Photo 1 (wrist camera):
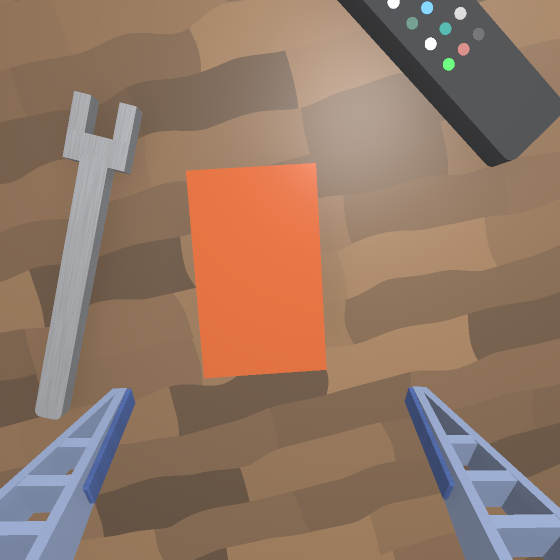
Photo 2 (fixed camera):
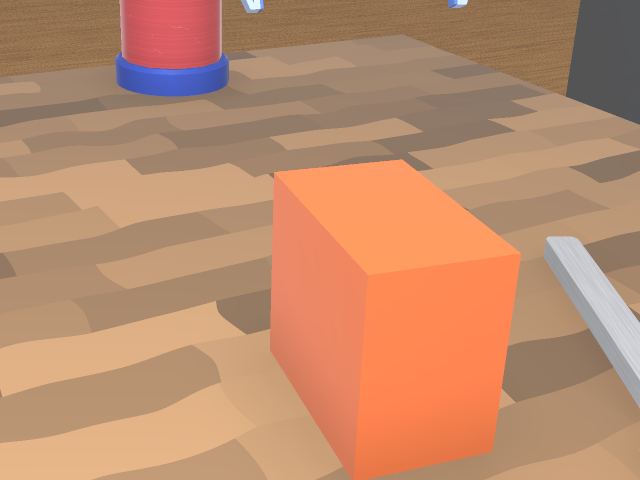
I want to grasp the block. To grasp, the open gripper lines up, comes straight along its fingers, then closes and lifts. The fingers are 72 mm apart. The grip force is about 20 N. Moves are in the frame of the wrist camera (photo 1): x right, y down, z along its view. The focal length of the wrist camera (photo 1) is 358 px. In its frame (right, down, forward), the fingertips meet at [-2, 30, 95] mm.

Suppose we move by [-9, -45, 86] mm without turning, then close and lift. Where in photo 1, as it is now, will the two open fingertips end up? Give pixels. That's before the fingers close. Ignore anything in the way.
[185, 249] and [328, 250]

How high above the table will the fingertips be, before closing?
59 mm

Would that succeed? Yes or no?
Yes

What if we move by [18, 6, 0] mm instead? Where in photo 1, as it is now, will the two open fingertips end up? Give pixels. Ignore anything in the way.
[201, 417] and [472, 416]

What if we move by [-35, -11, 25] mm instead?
[59, 337] and [276, 337]

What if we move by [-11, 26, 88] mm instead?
[181, 391] and [323, 391]

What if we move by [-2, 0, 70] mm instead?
[191, 346] and [348, 345]

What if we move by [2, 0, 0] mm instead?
[143, 395] and [415, 393]

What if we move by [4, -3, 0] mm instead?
[150, 385] and [422, 384]

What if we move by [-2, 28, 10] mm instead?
[140, 482] and [387, 480]
